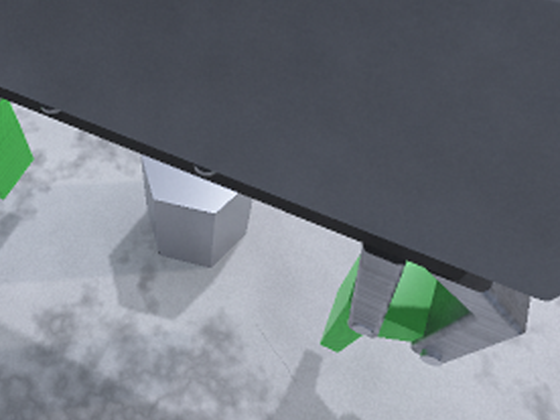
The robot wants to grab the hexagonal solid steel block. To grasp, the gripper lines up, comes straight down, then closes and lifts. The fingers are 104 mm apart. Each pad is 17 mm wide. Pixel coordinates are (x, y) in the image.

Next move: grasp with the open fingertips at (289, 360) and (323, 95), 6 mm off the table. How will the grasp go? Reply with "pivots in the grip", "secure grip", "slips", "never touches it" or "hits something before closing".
never touches it
